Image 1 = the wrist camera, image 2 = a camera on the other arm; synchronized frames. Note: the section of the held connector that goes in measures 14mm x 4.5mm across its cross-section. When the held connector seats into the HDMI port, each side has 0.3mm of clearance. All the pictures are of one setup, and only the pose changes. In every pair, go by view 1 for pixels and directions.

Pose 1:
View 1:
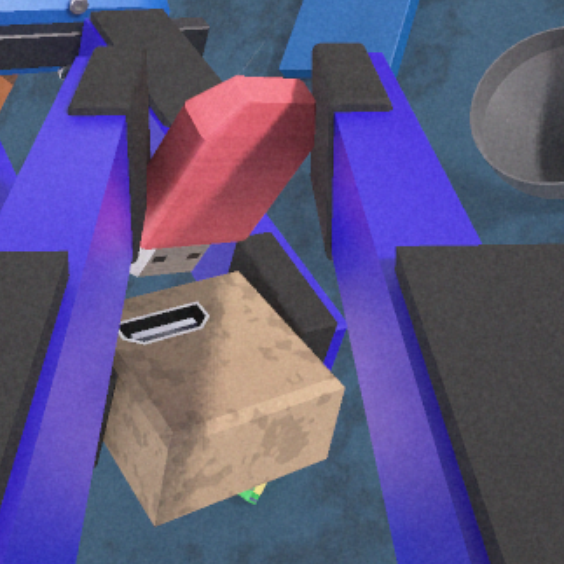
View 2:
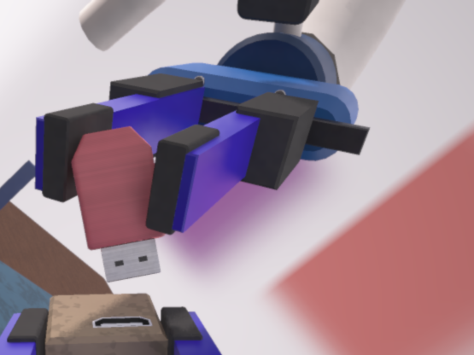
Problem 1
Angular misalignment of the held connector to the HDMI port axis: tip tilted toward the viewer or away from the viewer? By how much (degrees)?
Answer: Away, 11 deg
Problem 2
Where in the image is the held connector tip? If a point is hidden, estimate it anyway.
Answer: (159, 262)
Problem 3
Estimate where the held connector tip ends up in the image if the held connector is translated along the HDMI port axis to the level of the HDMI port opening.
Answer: (148, 328)
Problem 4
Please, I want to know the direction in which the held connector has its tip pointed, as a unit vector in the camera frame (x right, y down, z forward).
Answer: [-0.45, 0.72, 0.52]

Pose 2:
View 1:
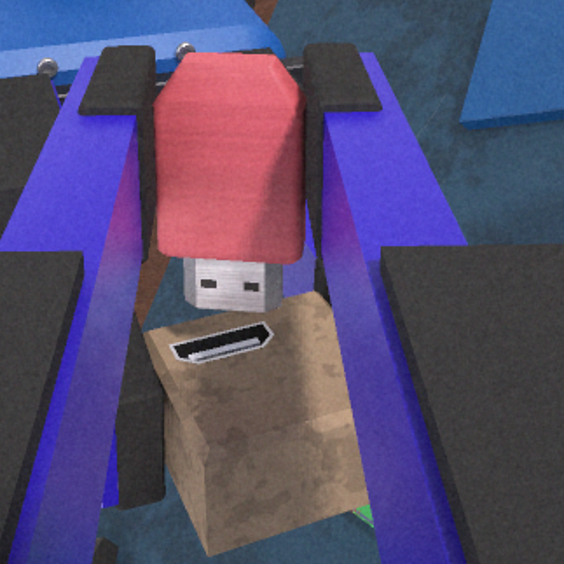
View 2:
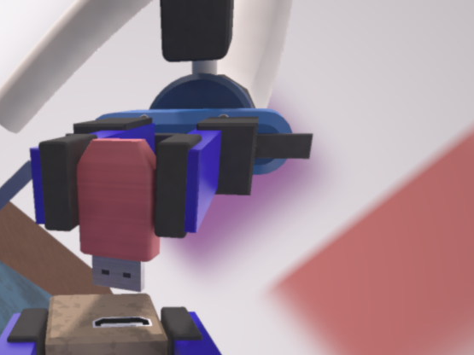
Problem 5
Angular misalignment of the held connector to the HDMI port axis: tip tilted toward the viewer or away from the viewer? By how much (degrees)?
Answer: Toward, 1 deg
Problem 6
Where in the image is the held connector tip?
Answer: (232, 303)
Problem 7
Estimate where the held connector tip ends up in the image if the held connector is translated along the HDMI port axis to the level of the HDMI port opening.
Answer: (234, 356)
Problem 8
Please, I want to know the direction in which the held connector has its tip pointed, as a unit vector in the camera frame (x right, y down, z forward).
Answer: [0.01, 0.95, 0.30]

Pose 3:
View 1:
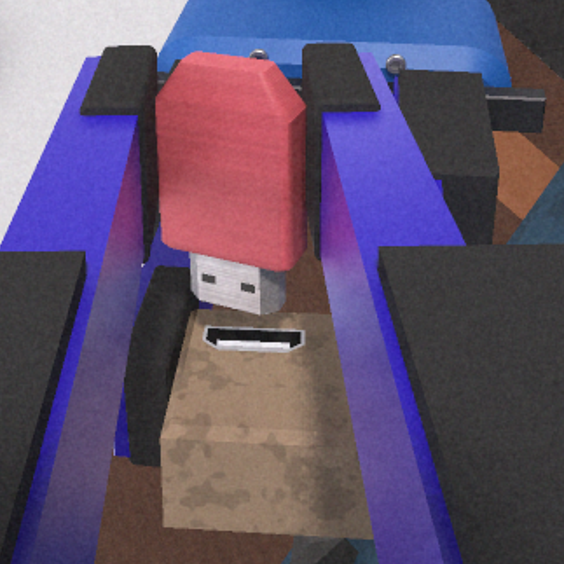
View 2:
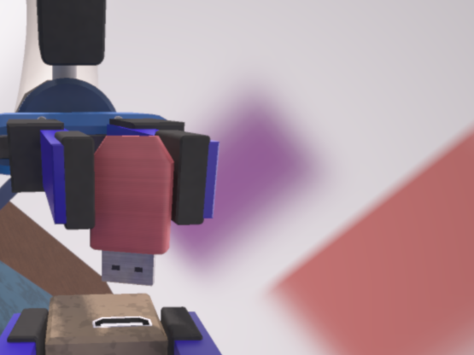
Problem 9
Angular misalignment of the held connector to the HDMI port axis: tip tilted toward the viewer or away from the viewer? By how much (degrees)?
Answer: Away, 3 deg
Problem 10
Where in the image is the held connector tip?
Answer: (235, 300)
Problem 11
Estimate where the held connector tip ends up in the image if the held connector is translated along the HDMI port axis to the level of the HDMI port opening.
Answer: (236, 357)
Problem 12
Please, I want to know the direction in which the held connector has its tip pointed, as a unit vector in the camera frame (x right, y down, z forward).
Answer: [0.03, 0.94, 0.34]

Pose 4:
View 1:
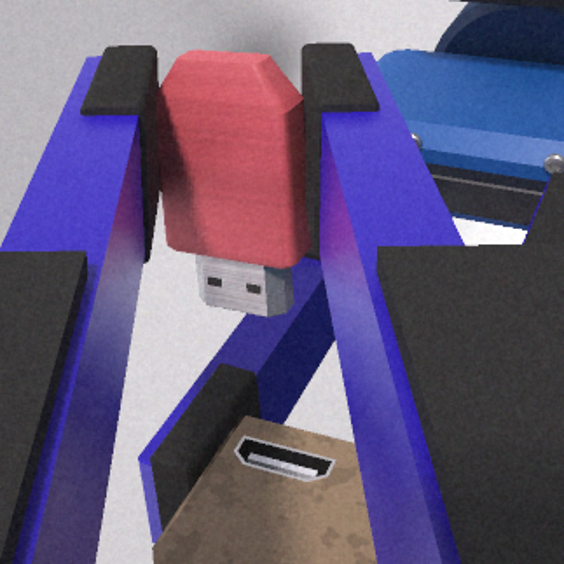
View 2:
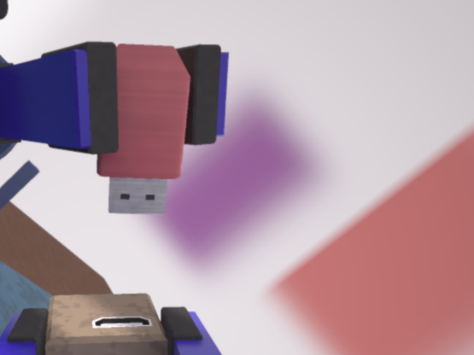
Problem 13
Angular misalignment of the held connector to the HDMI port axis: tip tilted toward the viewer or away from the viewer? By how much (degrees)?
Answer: Toward, 1 deg
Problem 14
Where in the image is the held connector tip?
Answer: (243, 304)
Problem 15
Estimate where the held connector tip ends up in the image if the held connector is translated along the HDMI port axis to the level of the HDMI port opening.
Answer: (250, 470)
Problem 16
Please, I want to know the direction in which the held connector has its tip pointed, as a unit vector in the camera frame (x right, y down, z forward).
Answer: [0.08, 0.96, 0.27]
